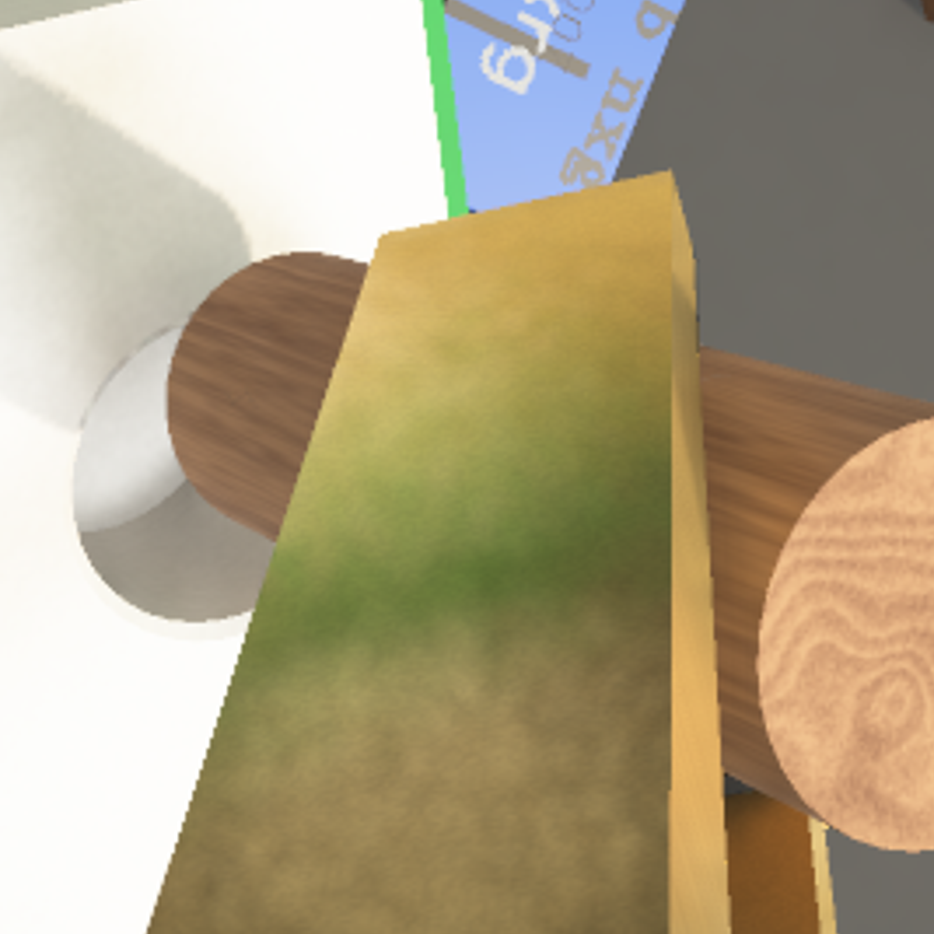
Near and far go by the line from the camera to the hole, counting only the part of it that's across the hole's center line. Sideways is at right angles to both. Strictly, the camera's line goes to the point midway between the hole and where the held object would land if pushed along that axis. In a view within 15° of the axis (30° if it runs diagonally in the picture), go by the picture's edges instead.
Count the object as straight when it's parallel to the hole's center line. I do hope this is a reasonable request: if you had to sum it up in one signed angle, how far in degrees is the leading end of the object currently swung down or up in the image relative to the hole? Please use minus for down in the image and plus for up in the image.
-2.7°
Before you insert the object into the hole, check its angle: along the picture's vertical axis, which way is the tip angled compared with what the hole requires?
Down
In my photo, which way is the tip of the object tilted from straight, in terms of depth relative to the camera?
Away from the camera
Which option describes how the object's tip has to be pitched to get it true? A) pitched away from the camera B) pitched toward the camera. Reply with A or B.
B
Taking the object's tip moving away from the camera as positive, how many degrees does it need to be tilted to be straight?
-7.6°
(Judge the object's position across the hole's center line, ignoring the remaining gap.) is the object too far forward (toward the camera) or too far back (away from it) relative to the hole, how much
too far forward, 3.8 mm
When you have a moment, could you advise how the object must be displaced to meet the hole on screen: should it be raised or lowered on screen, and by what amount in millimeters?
Lowered, 7.1 mm
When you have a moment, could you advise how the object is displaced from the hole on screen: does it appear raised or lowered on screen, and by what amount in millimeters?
Raised, 7.1 mm
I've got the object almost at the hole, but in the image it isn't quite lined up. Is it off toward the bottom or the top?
top
